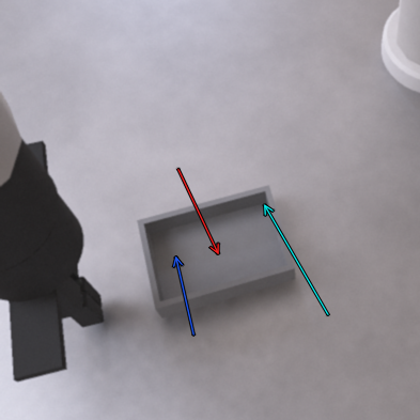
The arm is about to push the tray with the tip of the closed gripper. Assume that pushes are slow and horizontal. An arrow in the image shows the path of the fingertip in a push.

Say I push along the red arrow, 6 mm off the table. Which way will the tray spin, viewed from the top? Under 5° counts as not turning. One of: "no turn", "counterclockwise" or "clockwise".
no turn
